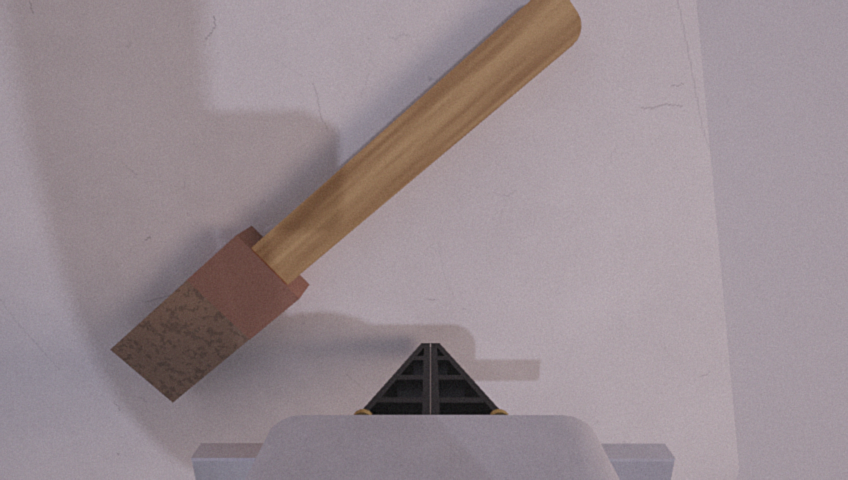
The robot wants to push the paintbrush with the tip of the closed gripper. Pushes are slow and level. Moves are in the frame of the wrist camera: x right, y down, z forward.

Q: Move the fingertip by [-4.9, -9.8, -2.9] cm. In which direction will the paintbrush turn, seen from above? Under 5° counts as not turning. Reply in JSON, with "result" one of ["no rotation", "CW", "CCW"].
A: {"result": "CCW"}

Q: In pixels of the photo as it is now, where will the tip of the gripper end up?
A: [277, 72]

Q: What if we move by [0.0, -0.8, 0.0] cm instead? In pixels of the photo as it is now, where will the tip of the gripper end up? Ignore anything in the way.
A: [430, 333]

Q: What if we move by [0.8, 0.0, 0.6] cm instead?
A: [450, 349]
